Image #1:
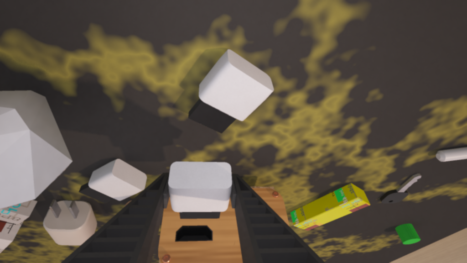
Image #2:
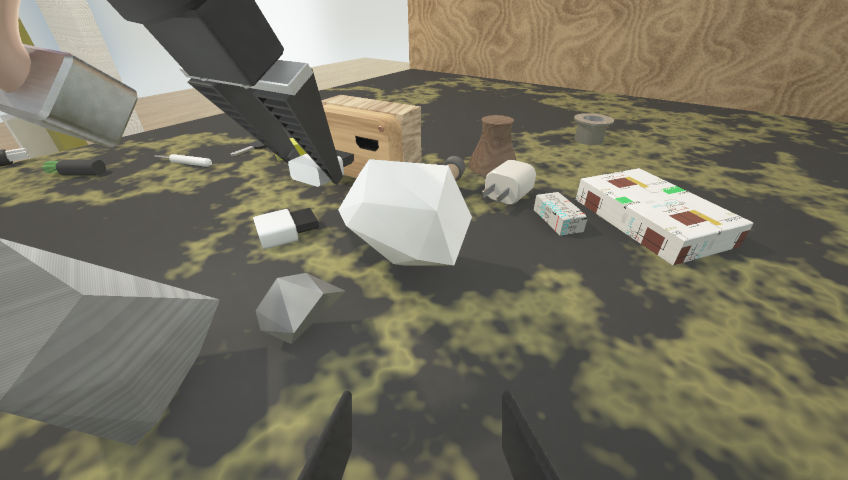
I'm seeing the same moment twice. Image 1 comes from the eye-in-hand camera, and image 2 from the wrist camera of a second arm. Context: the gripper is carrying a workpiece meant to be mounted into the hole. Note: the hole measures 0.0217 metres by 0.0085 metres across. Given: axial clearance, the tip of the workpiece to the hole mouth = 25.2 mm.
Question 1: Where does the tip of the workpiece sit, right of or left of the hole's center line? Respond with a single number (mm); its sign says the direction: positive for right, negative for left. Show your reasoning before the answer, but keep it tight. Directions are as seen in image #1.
Leading end at [200, 211], hole at [194, 233]
Gap along the axis ≈ 25.2 mm
Pushed straight in, it lands at [199, 229]
Its miss has a component of 5.0 px right
Scale that way ≈ 1.6 px/mm
Offset = 5.0 / 1.6 = 3.1 mm
Answer: +3.1

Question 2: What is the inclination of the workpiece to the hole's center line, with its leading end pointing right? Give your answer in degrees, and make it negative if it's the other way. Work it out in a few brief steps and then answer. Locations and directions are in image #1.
Leading end at [200, 211]
30 mm back along its center line: [200, 185]
If it were straight, that would be at [201, 183]
The difference has a component of 0.7 px left
At about 2.13 px/mm, that's 0.7 / 2.13 = 0.3 mm
Its back end leans asin(0.3 / 30) = 1° that way, so its leading end points right
Answer: +1

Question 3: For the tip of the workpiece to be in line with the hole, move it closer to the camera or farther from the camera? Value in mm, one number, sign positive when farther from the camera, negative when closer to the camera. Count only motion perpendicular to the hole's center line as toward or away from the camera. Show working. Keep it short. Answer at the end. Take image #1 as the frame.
Image #1: leading end at [200, 211], hole at [194, 233]
Image #2: leading end at [343, 156], hole at [367, 144]
Let g be the gap along the axis, d the offset away from image #1's camera, and s the offset to the right in image #1
s ≈ 3.1 mm
In image #1 it looks 11.0 mm out along the axis: 0.36 g + 0.93 d - 0.02 s = 11.0
In image #2 it looks 20.1 mm out along the axis: 0.69 g + 0.34 d + 0.64 s = 20.1
Solving: g = 25.2 mm, d = 2.1 mm
Answer: -2.1

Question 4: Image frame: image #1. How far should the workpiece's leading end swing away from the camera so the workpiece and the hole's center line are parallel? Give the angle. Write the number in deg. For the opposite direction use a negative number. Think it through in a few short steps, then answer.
If it were straight, the workpiece would be seen about 25° from end-on
It's seen about 23° from end-on
Its back end leans 25 - 23 = 2° closer to the camera, so its leading end points farther from the camera
Answer: -2
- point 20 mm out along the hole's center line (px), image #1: [194, 219]
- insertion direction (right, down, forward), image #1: [-0.12, 0.69, 0.72]
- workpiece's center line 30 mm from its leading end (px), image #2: [314, 169]
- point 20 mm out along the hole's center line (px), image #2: [350, 152]
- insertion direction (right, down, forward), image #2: [0.51, -0.49, 0.71]
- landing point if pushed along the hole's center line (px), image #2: [364, 146]

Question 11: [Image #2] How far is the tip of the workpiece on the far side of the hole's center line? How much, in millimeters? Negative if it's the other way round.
+3.8

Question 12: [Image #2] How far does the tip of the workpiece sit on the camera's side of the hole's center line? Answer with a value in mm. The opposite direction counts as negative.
-3.8
